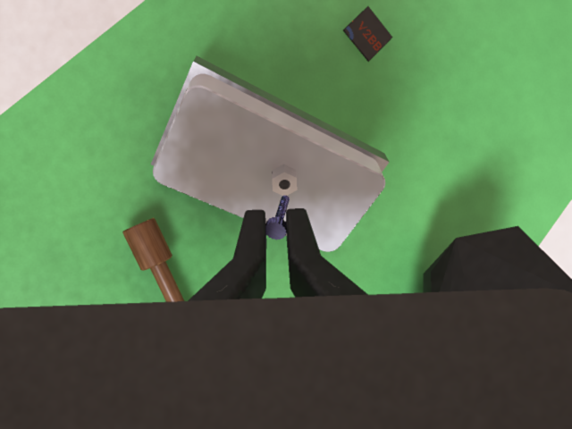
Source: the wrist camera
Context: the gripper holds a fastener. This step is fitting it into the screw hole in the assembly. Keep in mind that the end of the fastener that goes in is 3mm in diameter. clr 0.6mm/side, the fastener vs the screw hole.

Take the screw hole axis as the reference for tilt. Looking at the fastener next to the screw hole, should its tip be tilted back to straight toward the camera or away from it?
Its tip should be tilted back away from the camera.

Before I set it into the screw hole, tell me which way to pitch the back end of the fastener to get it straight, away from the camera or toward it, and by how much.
Toward the camera by 3.5°

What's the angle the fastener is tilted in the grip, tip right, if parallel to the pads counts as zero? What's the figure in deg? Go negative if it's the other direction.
+12.6

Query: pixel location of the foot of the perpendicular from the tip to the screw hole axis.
(285, 196)

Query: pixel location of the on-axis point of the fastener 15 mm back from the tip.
(277, 225)

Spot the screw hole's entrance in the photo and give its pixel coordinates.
(284, 184)

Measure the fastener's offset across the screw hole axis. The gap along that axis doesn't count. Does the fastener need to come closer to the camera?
Yes.

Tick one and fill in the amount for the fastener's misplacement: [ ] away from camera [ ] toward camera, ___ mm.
Away from camera, 0.8 mm

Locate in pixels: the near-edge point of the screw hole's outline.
(284, 179)

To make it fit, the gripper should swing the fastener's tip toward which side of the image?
Left

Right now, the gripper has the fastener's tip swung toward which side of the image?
Right

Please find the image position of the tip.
(285, 198)

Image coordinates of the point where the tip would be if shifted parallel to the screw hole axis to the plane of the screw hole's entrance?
(284, 186)
